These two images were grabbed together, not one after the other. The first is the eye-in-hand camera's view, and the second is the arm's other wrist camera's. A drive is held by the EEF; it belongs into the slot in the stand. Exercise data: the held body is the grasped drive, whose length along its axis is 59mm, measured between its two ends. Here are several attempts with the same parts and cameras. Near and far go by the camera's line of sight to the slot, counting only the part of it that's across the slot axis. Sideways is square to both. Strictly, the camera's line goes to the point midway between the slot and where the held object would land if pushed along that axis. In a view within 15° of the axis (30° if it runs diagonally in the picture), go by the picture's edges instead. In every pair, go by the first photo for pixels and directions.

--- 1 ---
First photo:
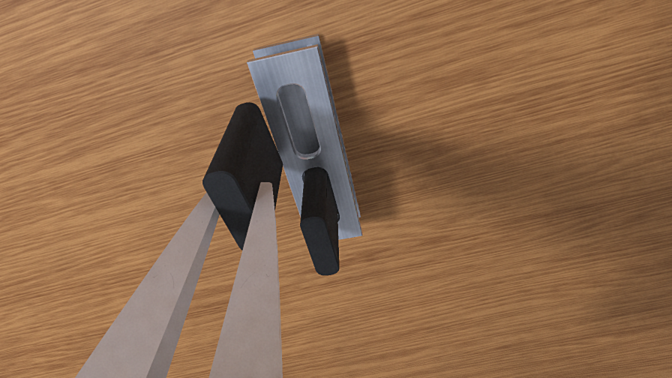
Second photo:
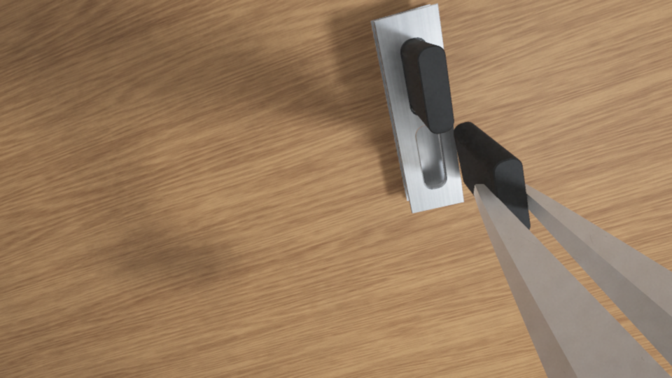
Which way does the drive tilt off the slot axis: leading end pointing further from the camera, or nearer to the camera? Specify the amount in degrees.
0 deg
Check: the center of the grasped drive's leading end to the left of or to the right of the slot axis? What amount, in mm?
Left, 17.3 mm
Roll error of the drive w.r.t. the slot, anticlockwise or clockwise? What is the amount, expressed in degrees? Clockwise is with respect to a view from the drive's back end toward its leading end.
Anticlockwise, 4 deg
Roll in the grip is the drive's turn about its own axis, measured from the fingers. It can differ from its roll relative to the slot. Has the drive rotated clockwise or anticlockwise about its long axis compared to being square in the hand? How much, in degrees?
Anticlockwise, 16 deg
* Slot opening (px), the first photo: [299, 123]
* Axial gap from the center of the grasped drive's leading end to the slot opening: 8.3 mm

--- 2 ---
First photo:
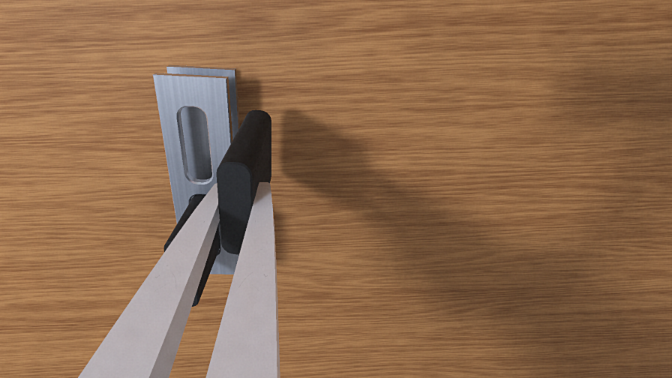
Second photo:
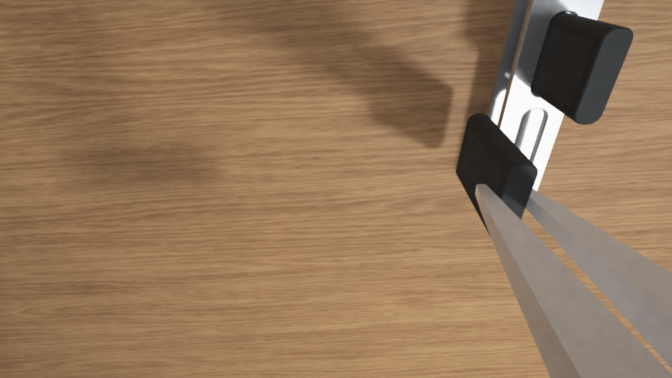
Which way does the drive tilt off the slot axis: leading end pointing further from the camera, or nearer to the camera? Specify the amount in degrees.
0 deg
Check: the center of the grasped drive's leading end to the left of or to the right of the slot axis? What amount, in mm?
Right, 26.7 mm
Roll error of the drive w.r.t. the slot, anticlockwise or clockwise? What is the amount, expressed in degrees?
Clockwise, 1 deg
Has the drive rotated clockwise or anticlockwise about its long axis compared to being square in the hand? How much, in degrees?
Clockwise, 4 deg
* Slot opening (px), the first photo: [195, 147]
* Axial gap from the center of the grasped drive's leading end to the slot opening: 2.0 mm

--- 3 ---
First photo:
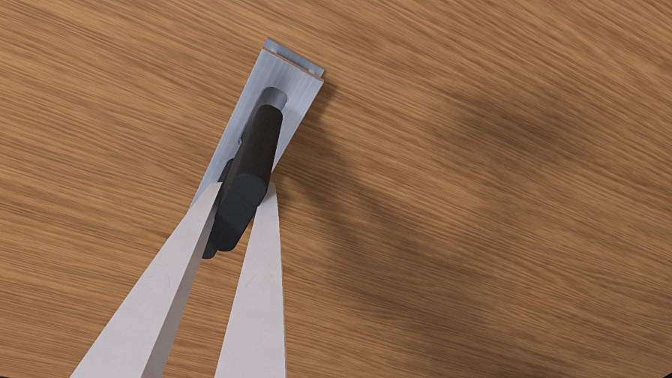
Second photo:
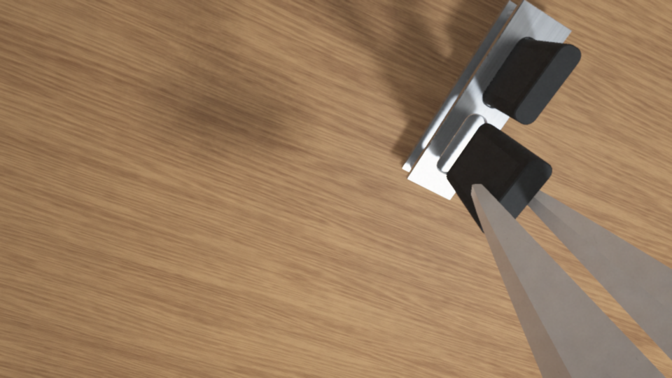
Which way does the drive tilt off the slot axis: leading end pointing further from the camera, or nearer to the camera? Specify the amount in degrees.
0 deg
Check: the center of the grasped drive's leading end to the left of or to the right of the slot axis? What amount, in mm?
Right, 0.2 mm
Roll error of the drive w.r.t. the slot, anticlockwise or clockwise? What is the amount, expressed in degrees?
0 deg
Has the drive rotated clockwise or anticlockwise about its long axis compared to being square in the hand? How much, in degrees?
Clockwise, 30 deg
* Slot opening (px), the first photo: [262, 122]
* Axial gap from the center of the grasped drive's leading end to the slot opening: 18.2 mm
